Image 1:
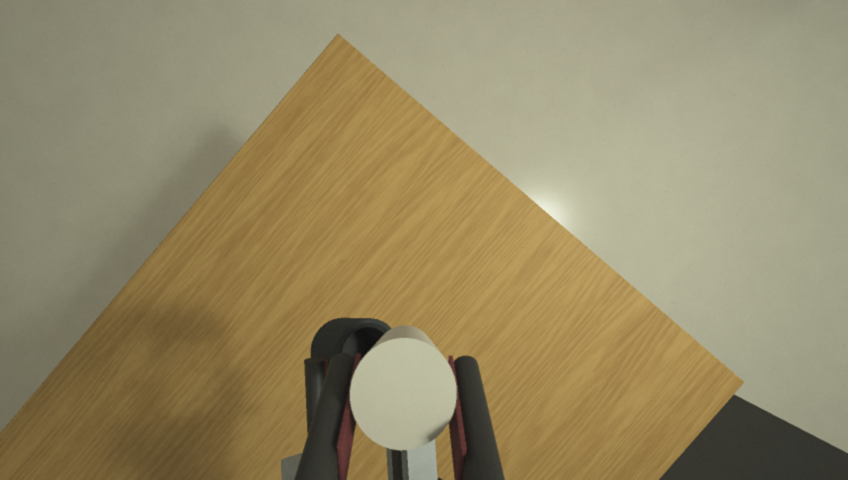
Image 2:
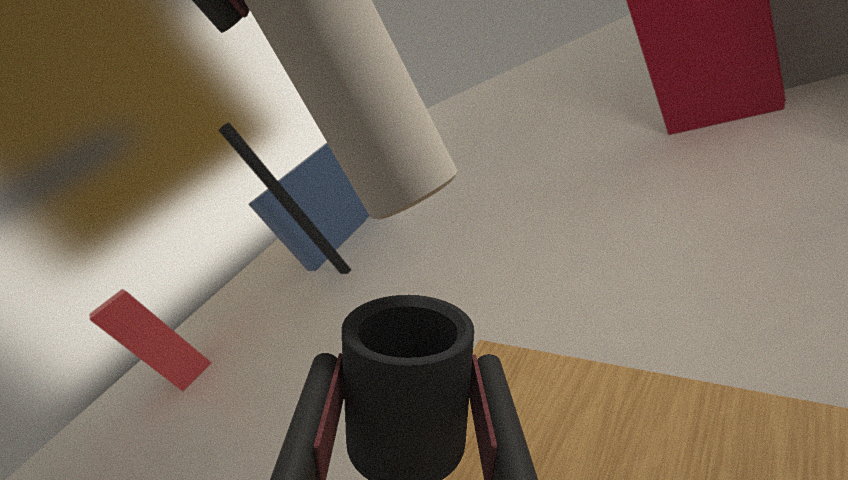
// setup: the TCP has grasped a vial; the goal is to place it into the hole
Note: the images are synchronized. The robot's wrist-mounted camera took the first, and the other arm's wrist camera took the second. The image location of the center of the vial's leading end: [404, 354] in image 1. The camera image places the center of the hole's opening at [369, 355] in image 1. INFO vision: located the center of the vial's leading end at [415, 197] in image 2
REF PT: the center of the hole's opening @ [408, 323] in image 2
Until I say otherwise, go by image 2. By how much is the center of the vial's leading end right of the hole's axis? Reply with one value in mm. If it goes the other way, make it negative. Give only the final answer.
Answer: 1

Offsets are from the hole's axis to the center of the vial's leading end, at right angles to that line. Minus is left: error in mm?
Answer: 1 mm

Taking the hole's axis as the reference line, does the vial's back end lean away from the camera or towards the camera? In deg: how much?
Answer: Away, 3 degrees

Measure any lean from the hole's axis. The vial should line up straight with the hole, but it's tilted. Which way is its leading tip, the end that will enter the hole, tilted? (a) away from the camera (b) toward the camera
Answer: b

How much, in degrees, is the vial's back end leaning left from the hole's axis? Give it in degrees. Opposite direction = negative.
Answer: 30

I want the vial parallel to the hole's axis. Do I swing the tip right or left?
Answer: Left

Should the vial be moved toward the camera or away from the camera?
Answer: toward the camera

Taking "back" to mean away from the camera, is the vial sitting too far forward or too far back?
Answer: too far back
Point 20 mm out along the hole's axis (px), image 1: [387, 358]
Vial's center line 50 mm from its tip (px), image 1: [404, 374]
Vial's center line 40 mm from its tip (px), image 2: [330, 39]
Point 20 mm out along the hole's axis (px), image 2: [409, 253]
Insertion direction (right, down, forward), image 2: [-0.03, 0.95, 0.31]
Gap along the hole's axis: 34 mm
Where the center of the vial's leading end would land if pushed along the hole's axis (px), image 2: [412, 318]
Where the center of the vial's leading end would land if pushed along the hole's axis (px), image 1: [370, 348]

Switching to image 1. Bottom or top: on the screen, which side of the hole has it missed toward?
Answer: top

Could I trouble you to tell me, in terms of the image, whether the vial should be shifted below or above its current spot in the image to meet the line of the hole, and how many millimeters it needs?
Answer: Below, 3 mm
